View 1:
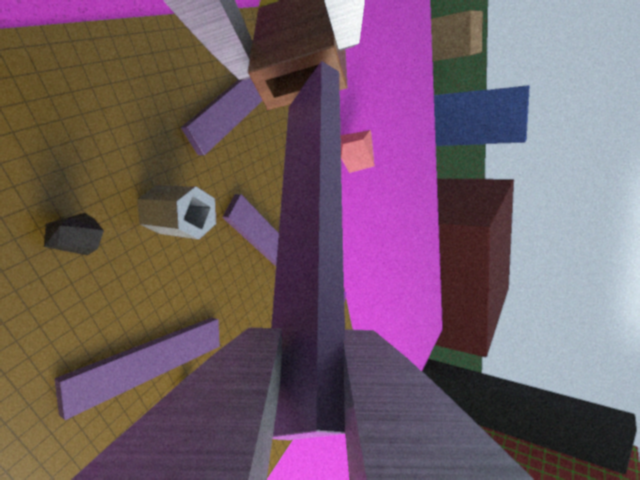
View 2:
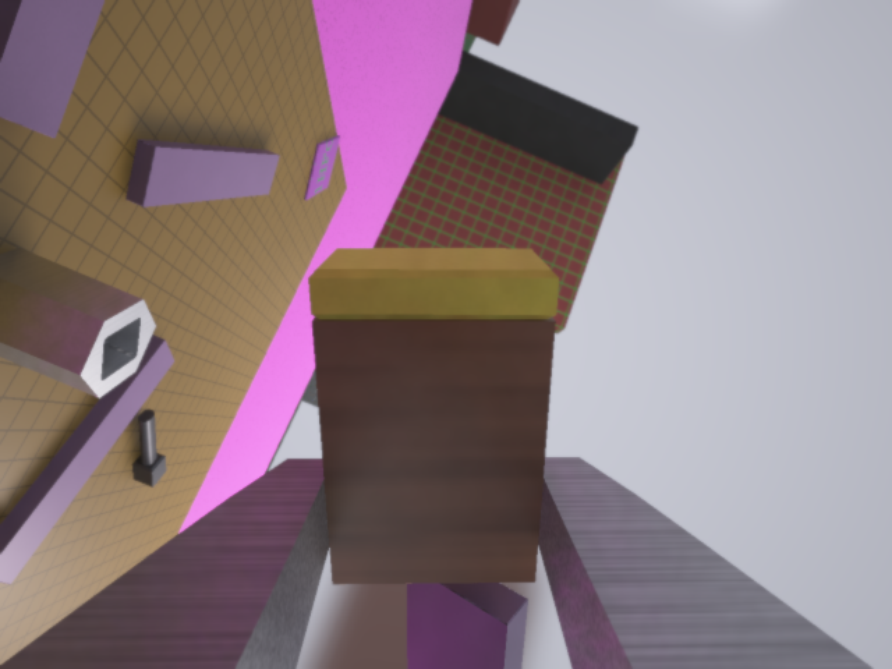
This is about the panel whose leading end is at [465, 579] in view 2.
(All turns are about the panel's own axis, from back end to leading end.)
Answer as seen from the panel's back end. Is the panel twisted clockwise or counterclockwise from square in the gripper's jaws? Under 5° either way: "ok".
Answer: clockwise
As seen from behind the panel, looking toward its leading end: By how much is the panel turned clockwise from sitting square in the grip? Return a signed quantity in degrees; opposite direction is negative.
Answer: 32
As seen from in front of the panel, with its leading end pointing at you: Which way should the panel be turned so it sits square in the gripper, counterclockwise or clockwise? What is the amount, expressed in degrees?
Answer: 32° clockwise
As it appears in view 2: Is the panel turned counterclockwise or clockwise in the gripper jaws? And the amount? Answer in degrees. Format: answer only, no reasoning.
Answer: 32° counterclockwise
